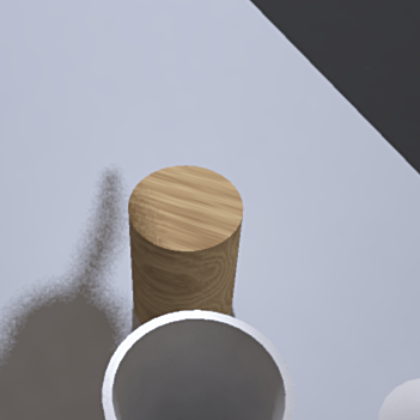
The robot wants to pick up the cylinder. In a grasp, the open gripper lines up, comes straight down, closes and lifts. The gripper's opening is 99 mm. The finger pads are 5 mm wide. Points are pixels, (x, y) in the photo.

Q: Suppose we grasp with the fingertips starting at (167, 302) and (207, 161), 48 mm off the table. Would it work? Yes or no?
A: Yes
